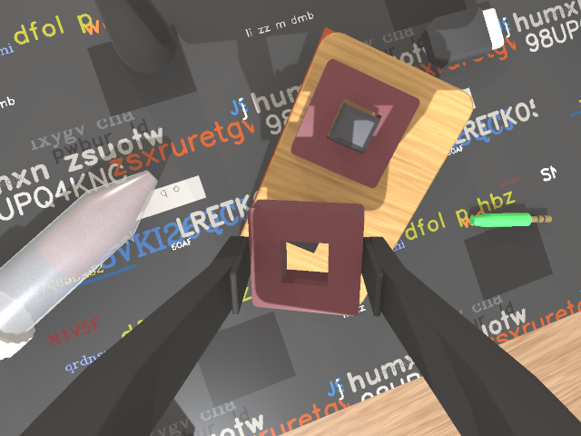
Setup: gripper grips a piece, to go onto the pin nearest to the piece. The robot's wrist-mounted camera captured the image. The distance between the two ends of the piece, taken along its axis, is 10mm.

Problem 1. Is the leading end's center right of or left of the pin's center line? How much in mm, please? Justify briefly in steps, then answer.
Leading end at (308, 251), pin at (305, 235)
Gap along the axis ≈ 16.4 mm
Pushed straight on, it lands at (308, 233)
Its miss has a component of 2.4 px right
Scale that way ≈ 2.48 px/mm
Offset = 2.4 / 2.48 = 1.0 mm
Final answer: 1.0 mm right
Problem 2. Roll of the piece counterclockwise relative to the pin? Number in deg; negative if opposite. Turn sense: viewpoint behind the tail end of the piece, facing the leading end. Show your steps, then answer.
Across its leading end, its midline runs from (257, 247) to (361, 254)
Matched to the pin, that would run from (261, 228) to (356, 273)
So it's rolled about 24° counterclockwise
Final answer: +24
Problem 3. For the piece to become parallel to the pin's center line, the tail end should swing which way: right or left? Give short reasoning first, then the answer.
Leading end at (308, 251)
10 mm back along its center line: (304, 263)
If it were straight, that would be at (308, 263)
The difference has a component of 4.3 px left
At about 2.96 px/mm, that's 4.3 / 2.96 = 1.5 mm
Its tail end leans asin(1.5 / 10) = 9° that way, so its leading end points right
Final answer: Right
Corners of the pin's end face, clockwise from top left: (299, 220), (321, 229), (311, 249), (290, 241)
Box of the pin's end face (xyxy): [290, 220, 321, 249]
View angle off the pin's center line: 23°
